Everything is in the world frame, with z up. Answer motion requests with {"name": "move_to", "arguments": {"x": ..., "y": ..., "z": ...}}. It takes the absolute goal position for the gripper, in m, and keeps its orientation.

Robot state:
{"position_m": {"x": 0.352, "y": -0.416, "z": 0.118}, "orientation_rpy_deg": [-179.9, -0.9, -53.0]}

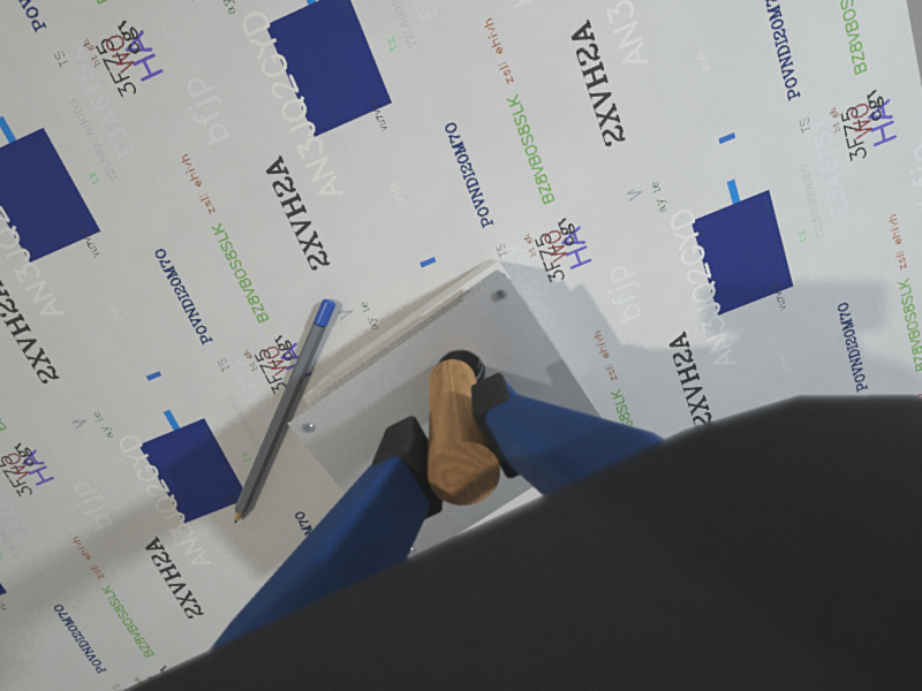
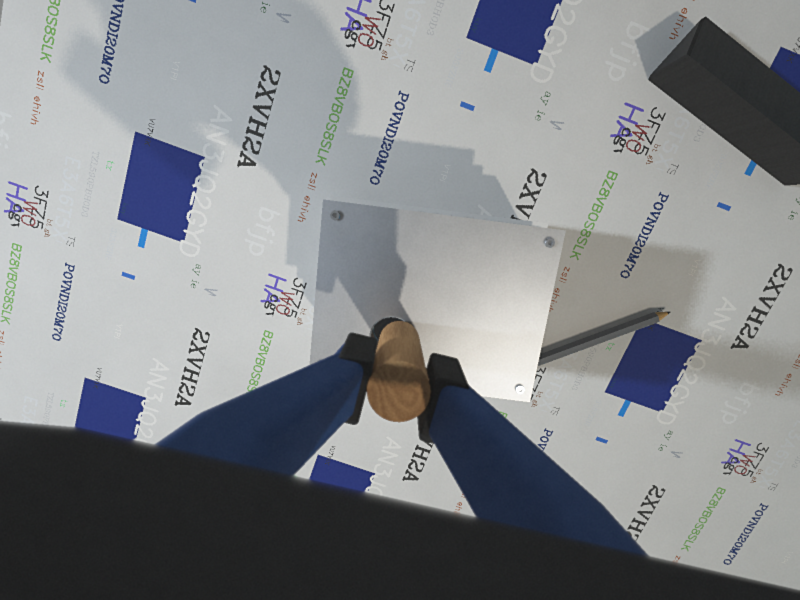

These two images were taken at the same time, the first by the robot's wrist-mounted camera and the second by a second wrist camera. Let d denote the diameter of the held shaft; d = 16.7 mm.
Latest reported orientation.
[-179.9, -0.9, -53.0]
